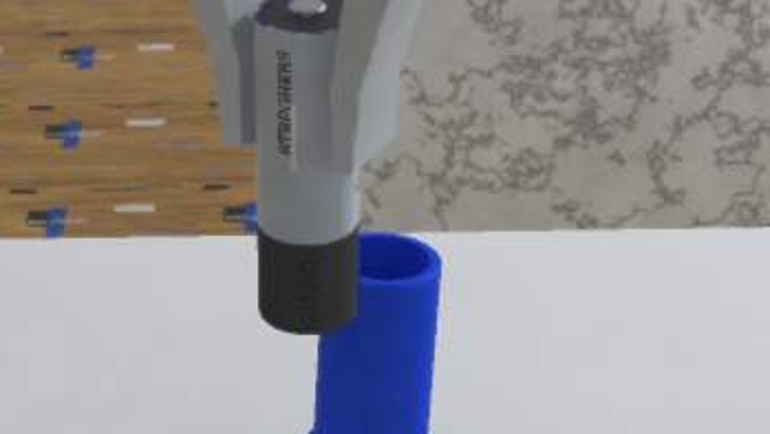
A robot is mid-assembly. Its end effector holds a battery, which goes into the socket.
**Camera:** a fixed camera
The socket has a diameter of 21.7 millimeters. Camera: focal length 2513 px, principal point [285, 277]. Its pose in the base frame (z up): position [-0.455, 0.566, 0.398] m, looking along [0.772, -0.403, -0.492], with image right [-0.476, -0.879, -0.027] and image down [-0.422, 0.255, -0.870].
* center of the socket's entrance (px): [382, 257]
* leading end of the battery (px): [308, 309]
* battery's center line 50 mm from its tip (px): [307, 100]
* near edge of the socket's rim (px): [381, 280]
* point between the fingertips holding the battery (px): [307, 140]
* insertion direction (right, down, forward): [-0.04, 0.89, 0.46]
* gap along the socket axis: 1 mm
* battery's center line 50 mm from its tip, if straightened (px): [319, 92]
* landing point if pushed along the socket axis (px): [307, 313]

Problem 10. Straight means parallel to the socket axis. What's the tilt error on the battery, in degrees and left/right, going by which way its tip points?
3° right

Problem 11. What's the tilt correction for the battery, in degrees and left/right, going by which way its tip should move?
3° left

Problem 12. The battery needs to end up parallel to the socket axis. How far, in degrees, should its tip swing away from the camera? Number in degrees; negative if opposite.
-5

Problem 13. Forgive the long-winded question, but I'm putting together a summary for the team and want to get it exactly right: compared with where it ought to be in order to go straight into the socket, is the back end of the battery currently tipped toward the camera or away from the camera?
Toward

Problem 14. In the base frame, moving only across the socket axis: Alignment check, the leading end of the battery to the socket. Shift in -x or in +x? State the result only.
+x

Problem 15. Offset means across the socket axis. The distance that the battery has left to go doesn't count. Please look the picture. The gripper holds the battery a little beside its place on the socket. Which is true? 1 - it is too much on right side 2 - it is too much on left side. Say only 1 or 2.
2

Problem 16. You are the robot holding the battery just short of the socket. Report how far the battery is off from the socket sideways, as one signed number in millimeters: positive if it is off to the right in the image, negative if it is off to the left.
-15 mm

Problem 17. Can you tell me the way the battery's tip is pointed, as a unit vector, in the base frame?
[0.05, 0.00, -1.00]

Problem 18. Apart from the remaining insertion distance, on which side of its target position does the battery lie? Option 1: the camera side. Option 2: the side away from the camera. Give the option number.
1

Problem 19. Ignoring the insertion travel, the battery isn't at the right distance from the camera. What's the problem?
It's too close to the camera.
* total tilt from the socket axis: 5°
